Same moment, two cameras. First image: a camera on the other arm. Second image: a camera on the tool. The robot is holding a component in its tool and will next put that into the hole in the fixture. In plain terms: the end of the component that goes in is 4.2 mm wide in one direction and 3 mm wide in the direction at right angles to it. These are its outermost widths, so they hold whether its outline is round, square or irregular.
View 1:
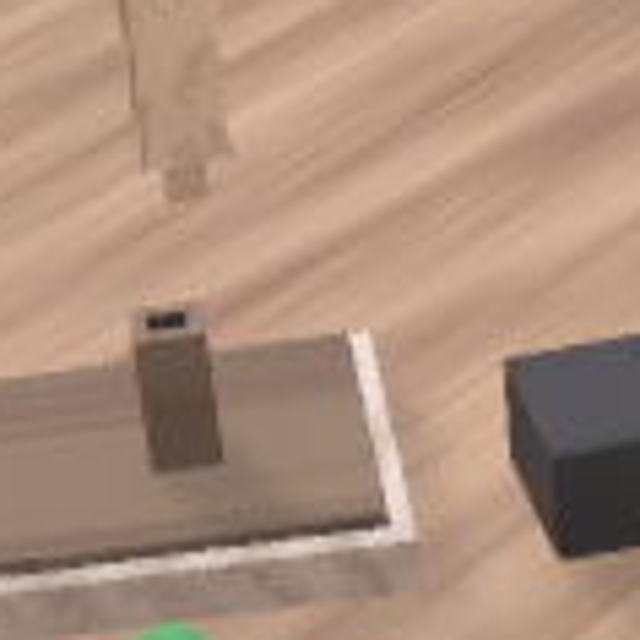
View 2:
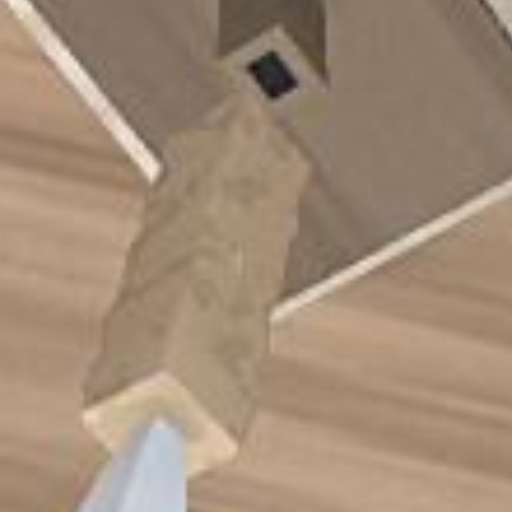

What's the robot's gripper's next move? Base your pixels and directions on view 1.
Tilt the component's rear end 10 degrees towards the camera, pivoting on its leading end. Turn it 4 degrees clockwise, as seen from its rear end. Move the component 4.1 mm left. Then guide it straight in.
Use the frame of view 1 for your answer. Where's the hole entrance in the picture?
[167, 321]
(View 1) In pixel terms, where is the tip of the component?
[187, 195]
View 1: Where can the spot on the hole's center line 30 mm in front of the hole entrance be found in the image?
[130, 74]
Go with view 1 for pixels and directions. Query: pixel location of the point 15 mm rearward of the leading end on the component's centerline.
[171, 59]
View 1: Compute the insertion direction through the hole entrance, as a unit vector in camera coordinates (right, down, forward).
[0.16, 0.85, 0.50]
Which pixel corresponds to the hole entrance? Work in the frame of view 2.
[272, 75]
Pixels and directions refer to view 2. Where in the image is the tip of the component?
[245, 125]
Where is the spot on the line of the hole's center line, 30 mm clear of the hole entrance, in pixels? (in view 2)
[273, 252]
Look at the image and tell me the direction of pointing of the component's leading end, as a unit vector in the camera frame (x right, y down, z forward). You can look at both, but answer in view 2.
[0.22, -0.62, 0.75]
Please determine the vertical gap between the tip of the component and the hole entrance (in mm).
14.9
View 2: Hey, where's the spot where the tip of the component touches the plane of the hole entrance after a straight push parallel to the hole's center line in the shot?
[246, 43]
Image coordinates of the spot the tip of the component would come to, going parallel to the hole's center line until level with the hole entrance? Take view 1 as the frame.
[204, 315]
